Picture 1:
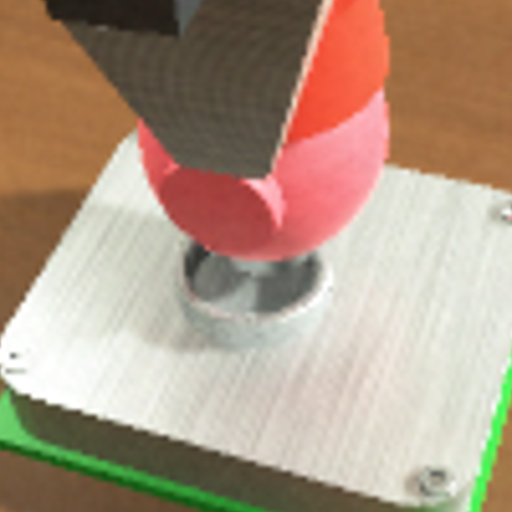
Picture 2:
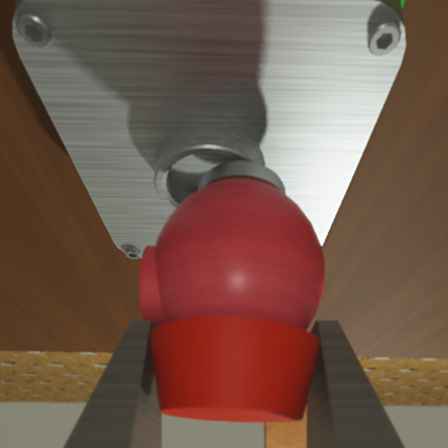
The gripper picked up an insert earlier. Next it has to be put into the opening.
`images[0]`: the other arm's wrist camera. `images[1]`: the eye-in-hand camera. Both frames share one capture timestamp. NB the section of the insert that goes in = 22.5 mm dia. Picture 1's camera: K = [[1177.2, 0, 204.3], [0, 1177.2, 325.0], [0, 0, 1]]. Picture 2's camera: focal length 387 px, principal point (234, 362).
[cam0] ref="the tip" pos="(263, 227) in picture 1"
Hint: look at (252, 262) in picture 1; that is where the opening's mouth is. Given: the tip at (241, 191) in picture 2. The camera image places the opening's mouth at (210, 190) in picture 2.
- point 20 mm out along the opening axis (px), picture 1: (249, 182)
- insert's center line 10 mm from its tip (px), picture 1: (263, 190)
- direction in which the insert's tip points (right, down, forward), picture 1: [0.05, 0.58, 0.81]
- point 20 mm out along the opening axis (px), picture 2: (208, 259)
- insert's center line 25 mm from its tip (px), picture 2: (237, 280)
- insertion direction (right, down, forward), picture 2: [0.00, -0.97, 0.26]
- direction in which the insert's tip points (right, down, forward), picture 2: [0.04, -0.97, 0.23]
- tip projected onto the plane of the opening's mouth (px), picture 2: (241, 188)
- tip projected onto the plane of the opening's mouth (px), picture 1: (263, 230)

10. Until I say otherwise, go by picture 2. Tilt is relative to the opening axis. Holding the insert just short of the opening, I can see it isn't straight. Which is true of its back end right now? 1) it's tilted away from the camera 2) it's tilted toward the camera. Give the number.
1

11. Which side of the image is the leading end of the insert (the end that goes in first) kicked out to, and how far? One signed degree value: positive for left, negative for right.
-2.5°

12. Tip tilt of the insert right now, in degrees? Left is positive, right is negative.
-2.5°

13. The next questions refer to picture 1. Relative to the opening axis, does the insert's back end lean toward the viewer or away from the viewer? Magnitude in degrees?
3.0 deg toward

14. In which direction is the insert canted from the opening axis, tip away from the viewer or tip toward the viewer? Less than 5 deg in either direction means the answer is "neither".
neither
